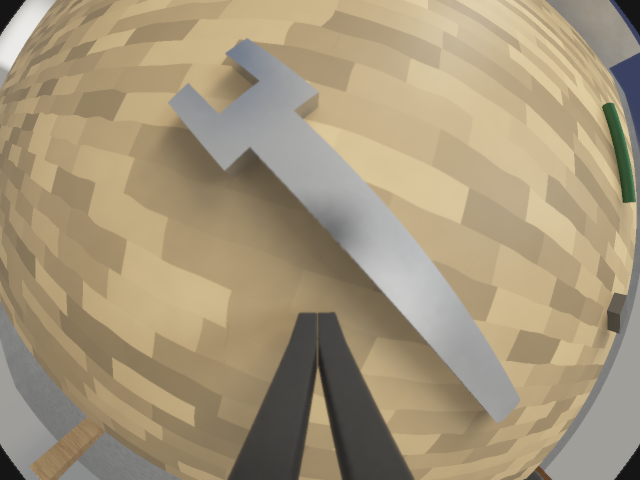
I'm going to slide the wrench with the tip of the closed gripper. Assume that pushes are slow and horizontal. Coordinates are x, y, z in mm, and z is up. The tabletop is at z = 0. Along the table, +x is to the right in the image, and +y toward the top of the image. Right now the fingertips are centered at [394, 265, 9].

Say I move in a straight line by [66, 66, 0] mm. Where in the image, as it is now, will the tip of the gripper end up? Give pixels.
[464, 169]

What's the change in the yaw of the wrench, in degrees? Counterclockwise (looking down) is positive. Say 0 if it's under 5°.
-22
